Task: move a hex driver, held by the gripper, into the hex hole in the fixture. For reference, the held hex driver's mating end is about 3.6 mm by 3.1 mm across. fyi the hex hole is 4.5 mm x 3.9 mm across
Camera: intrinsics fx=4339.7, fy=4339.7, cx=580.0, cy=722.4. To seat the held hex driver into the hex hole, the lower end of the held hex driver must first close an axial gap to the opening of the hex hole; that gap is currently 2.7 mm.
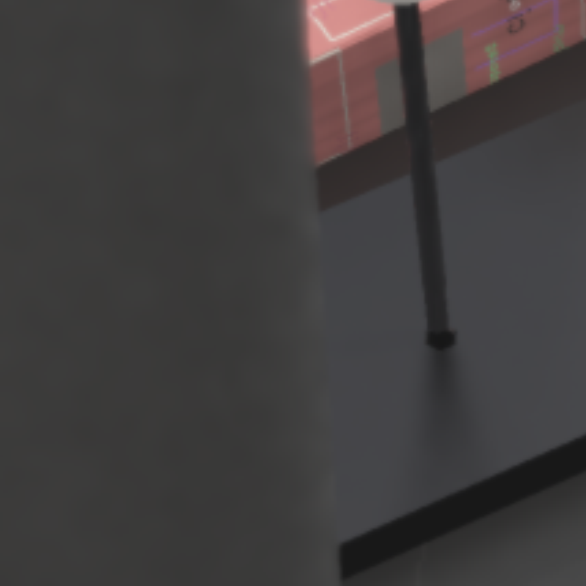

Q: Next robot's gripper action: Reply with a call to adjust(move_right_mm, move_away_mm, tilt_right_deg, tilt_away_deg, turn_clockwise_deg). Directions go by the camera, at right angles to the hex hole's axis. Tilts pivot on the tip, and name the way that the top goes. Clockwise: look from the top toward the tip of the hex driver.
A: adjust(0.2, -0.3, 0, 0, 0)
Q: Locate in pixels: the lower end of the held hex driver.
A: [438, 324]
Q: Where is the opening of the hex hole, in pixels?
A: [440, 337]
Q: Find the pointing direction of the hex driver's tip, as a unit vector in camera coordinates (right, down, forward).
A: [0.03, 0.53, 0.85]
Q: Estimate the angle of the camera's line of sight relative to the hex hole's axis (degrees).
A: 37
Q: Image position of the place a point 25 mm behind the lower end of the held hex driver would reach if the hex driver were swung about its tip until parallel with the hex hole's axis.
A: [428, 219]
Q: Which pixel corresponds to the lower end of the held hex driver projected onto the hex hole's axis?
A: [439, 326]
